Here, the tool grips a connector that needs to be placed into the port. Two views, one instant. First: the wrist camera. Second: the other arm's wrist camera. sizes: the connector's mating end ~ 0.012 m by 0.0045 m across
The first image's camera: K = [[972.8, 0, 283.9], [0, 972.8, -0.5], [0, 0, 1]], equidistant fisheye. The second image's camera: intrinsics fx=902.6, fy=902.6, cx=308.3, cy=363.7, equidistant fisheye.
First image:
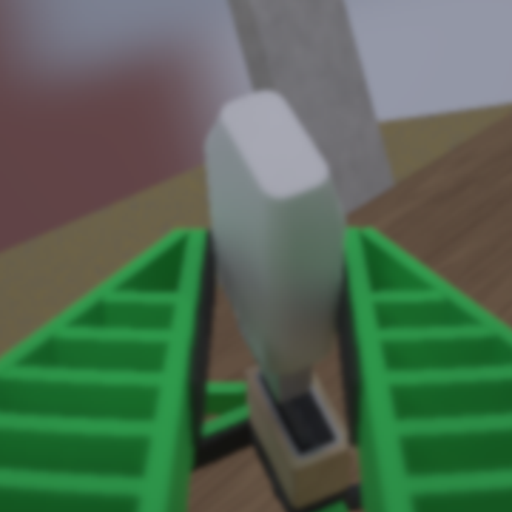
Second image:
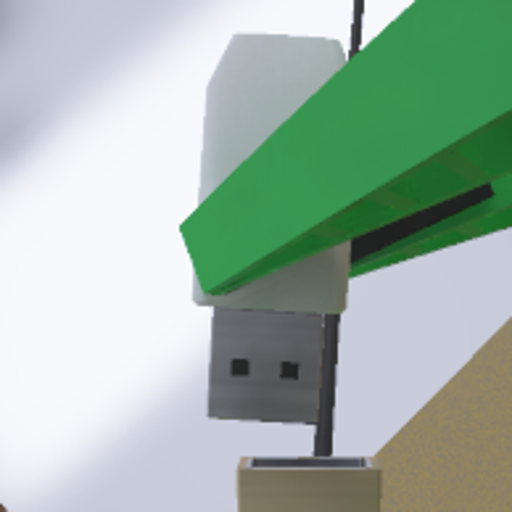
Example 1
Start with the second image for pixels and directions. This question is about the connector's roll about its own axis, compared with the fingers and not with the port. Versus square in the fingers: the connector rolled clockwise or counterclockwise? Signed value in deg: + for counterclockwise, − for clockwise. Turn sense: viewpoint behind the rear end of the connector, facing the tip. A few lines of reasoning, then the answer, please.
Across its tip, its midline runs from (207, 415) to (316, 422)
Square in the fingers, that would run from (214, 412) to (312, 425)
So it's rolled about 25° counterclockwise
Answer: 25
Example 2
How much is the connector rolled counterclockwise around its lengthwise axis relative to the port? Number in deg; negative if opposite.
2
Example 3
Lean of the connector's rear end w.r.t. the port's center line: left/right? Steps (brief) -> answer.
Tip at (262, 419)
30 mm back along its center line: (279, 145)
If it were straight, that would be at (261, 144)
The difference has a component of 17.6 px right
At about 9.19 px/mm, that's 17.6 / 9.19 = 1.9 mm
Its rear end leans asin(1.9 / 30) = 4° that way, so its tip points left
Answer: Right
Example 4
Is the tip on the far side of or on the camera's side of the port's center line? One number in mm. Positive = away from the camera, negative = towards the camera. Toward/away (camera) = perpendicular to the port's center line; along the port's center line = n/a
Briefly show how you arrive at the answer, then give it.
The second image: tip at (262, 419), port at (308, 462)
The first image: tip at (274, 357), port at (297, 407)
Let g be the gap along the axis, d the offset away from the second image's camera, and s the offset to the right in the second image
s ≈ -5.1 mm
In the second image it looks 4.8 mm out along the axis: 0.98 g + 0.19 d + 0.01 s = 4.8
In the first image it looks -2.6 mm across the axis (right is positive): 0.91 d + 0.41 s = -2.6
Solving: g = 5.1 mm, d = -0.6 mm
Answer: -0.6
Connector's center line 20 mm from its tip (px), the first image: (273, 272)
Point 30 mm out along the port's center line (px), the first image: (293, 270)
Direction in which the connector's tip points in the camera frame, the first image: [-0.01, 0.74, 0.67]
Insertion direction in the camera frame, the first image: [0.02, 0.78, 0.63]
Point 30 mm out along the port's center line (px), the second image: (308, 190)
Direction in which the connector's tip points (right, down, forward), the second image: [-0.06, 0.99, 0.08]
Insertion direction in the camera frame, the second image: [0.00, 1.00, 0.09]
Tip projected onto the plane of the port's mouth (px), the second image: (262, 464)
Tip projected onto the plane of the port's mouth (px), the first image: (275, 377)
